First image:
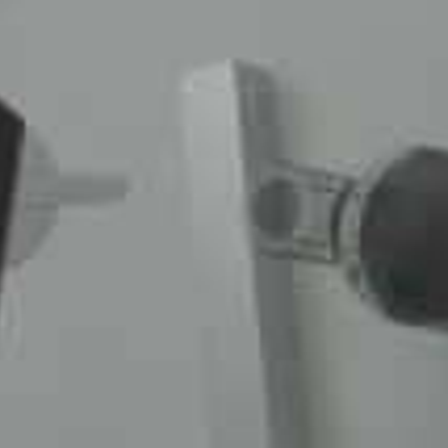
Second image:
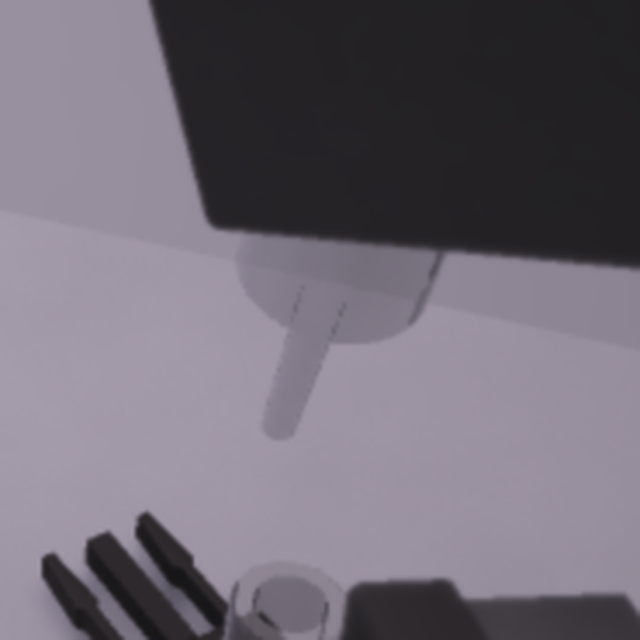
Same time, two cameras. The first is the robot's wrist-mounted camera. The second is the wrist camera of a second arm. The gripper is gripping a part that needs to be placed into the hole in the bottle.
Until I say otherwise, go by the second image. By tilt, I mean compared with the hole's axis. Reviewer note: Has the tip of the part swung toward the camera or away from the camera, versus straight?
The tip has swung 6° away from the camera.
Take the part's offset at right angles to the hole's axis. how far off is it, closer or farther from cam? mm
closer, 1.6 mm
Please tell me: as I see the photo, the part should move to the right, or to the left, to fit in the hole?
To the right
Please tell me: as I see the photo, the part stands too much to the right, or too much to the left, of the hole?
Too much to the left
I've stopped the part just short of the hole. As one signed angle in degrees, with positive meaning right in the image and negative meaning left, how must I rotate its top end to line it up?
-6°
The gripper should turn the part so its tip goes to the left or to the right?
So the tip goes to the right.
